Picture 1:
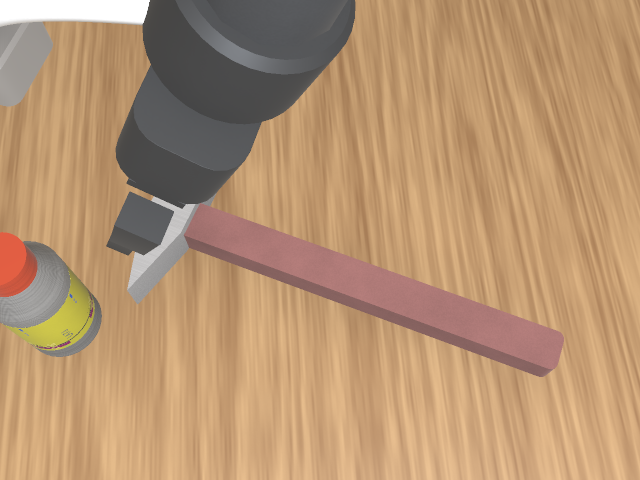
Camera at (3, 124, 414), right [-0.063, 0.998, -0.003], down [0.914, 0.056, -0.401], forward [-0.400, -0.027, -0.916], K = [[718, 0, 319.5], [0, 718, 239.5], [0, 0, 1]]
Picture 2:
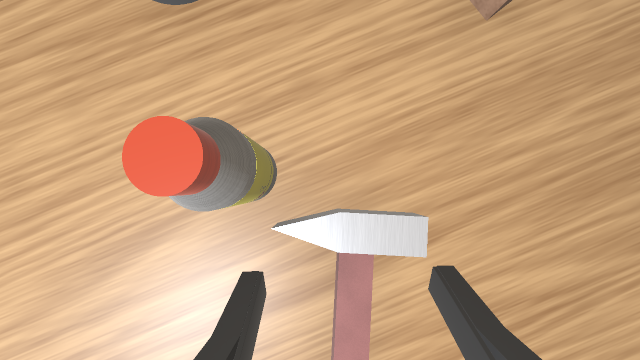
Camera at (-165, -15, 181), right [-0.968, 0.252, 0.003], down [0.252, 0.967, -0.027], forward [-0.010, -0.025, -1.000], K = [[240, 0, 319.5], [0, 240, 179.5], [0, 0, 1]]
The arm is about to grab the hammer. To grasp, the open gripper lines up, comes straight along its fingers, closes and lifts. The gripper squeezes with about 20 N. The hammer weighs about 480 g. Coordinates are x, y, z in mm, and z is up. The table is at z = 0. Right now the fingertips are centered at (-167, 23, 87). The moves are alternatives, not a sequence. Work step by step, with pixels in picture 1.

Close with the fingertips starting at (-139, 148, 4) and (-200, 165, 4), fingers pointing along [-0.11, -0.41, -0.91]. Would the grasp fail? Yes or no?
Open fingertips: (376, 300) and (405, 209)
Their height above the table: 4 mm
Way in: a finger hits the hammer at (396, 311).
Answer: Yes

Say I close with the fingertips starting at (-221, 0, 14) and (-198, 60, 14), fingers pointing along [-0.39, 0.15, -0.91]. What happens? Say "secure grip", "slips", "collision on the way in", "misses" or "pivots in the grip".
Open fingertips: (150, 159) and (239, 196)
Their height above the table: 14 mm
Way in: clear.
The fingers overlap it by 15 mm from their tips.
Width at the pads: 26 mm
Once gripped, the pads press on it head-on.
Weight: about 480 g
Center of mass: (201, 221)
The pads can hold that.
Answer: secure grip

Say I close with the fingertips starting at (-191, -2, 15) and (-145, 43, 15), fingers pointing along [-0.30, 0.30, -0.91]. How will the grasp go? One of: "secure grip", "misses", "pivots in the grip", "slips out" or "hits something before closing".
Open fingertips: (139, 201) and (201, 273)
Their height above the table: 15 mm
Way in: clear.
The fingers overlap it by 14 mm from their tips.
Width at the pads: 32 mm
Once gripped, the pads press on it about 10° from head-on.
Weight: about 480 g
Center of mass: (201, 221)
The pads can hold that.
Answer: secure grip

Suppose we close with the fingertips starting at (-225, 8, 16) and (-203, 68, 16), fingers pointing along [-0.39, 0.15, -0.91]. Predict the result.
Open fingertips: (162, 153) and (252, 189)
Their height above the table: 16 mm
Way in: clear.
The fingers overlap it by 14 mm from their tips.
Width at the pads: 25 mm
Once gripped, the pads press on it head-on.
Weight: about 480 g
Center of mass: (201, 221)
The pads can hold that.
Answer: It's held firmly, and lifts cleanly.
